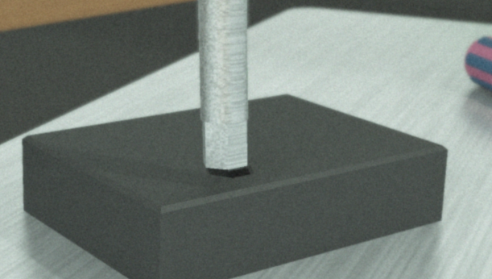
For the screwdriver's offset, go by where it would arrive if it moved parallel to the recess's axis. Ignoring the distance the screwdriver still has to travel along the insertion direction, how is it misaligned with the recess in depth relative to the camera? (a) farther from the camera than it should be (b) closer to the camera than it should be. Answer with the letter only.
b
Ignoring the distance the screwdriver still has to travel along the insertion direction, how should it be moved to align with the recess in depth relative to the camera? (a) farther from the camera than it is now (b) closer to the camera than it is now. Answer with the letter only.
a
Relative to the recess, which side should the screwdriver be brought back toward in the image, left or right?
Right
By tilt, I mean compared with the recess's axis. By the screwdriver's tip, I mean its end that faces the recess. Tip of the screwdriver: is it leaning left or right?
Right.
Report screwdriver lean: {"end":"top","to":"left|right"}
{"end":"top","to":"left"}
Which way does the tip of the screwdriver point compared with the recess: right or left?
Right
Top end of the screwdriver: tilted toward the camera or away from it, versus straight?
Away
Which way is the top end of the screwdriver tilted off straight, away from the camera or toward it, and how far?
Away from the camera, 4 degrees
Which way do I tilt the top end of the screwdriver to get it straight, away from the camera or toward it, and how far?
Toward the camera, 4 degrees
